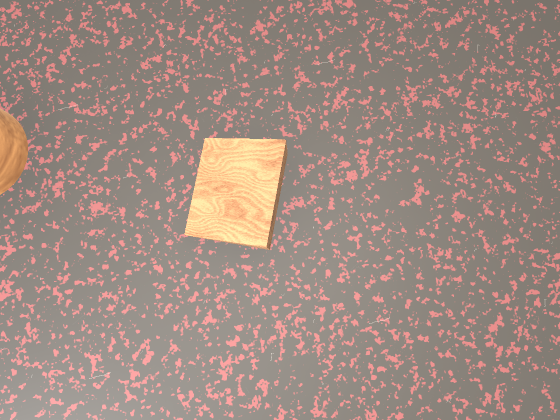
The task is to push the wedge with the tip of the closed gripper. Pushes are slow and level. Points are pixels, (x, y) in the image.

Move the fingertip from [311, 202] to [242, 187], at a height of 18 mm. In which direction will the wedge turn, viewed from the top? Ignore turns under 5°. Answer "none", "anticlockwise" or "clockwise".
none
